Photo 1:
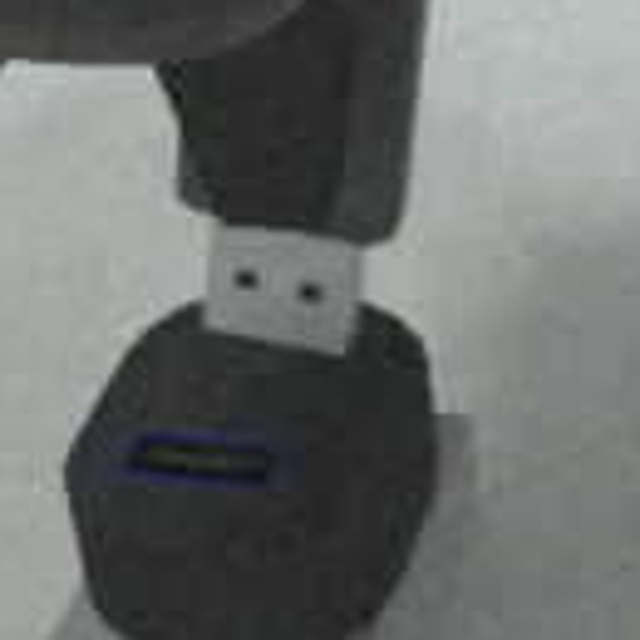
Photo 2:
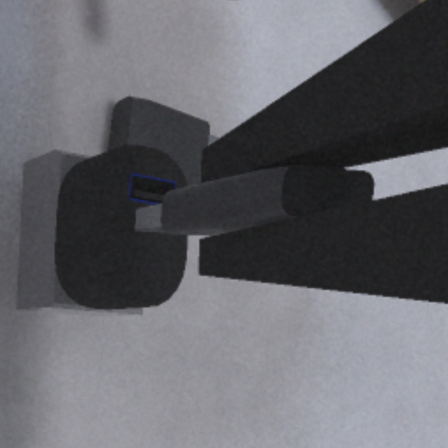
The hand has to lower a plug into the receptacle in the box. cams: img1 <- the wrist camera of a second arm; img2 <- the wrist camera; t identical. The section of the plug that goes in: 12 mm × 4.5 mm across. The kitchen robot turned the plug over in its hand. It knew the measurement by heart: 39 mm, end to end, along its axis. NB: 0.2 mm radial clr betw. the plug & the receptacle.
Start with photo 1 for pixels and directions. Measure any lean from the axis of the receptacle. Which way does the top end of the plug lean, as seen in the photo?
Right
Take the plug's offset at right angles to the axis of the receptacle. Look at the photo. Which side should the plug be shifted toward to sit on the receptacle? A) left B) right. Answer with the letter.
A
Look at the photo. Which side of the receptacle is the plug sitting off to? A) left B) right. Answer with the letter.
B
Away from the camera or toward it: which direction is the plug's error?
Away from the camera.
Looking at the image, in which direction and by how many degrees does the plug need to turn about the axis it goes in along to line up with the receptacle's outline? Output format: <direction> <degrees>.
clockwise 3
